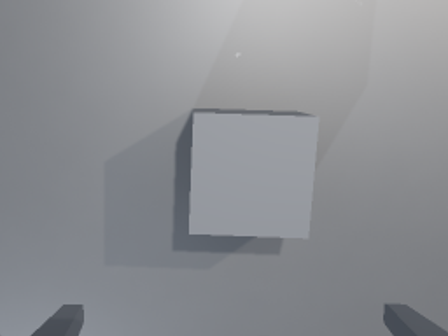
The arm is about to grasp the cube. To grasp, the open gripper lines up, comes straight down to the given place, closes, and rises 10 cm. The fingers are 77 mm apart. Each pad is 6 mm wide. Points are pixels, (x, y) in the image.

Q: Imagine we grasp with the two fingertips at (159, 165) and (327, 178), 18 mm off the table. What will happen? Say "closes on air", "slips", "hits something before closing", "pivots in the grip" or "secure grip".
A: secure grip
